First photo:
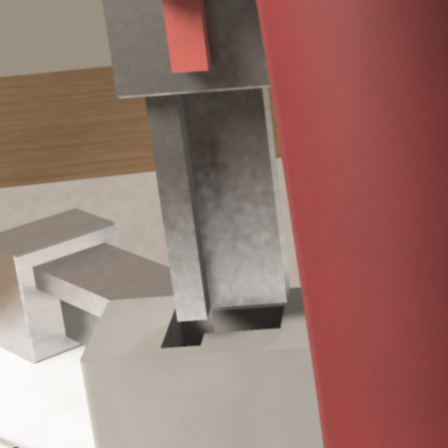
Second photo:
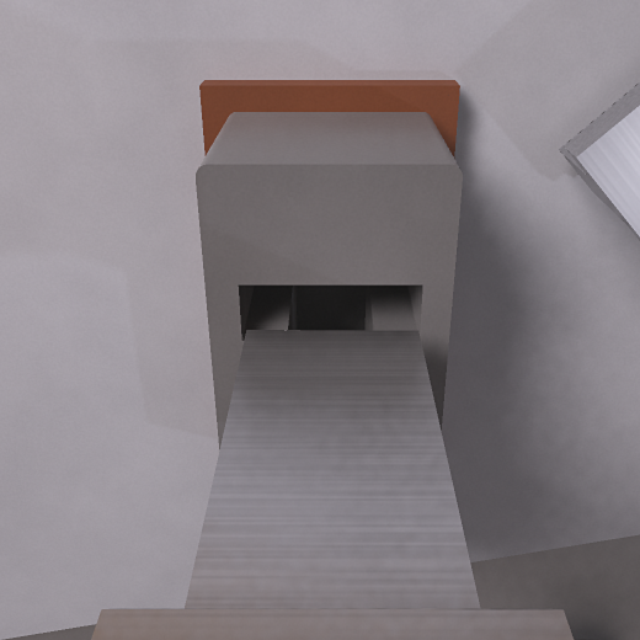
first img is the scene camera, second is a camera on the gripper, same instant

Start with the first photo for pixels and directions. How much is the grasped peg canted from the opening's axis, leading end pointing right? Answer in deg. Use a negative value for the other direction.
0

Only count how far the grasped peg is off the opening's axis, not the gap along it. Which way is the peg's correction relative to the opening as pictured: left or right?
Left

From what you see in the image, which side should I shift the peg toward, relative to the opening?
The left
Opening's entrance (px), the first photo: [225, 320]
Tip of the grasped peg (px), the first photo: [236, 297]
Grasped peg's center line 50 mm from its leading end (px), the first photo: [220, 172]
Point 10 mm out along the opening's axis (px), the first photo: [222, 296]
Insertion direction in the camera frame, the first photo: [0.07, 0.93, 0.36]
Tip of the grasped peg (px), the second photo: [332, 402]
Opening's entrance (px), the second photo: [330, 364]
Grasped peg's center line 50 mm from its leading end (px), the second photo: [332, 551]
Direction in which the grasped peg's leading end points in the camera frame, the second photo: [0.00, -0.46, 0.89]
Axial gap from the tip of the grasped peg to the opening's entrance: 9.3 mm
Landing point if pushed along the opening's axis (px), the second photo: [332, 382]
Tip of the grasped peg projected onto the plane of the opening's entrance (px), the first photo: [239, 319]

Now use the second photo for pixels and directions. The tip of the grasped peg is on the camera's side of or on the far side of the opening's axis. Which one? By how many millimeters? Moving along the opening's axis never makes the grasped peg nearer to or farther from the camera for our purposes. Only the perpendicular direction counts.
Far side, 5.3 mm
